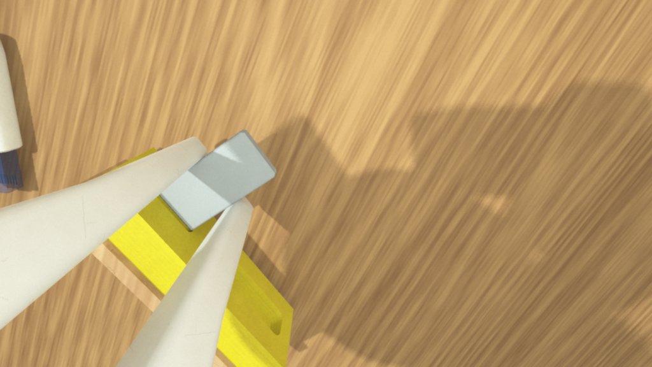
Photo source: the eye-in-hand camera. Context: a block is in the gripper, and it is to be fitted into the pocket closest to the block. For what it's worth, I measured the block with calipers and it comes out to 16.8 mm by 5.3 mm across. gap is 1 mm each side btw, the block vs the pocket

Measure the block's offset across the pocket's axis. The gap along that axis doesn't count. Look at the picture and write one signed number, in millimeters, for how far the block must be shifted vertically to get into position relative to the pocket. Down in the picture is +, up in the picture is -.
-0.7 mm
